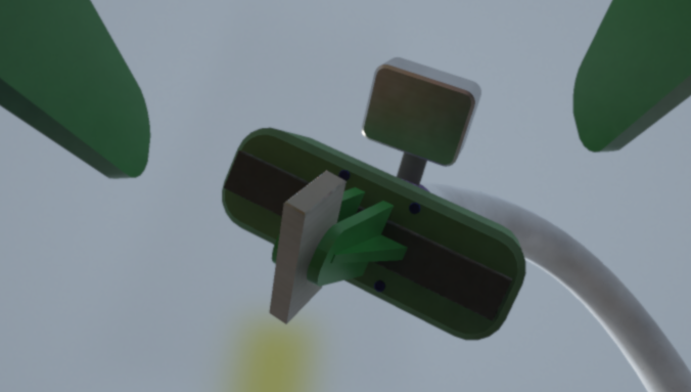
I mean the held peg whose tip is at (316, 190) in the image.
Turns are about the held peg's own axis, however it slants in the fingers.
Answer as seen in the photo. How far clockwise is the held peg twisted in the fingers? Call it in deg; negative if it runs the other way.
+6
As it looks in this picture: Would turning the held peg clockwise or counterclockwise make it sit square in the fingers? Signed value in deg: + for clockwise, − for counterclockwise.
-6
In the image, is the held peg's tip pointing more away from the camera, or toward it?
Toward
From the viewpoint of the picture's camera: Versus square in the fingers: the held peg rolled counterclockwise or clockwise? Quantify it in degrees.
Clockwise, 6°
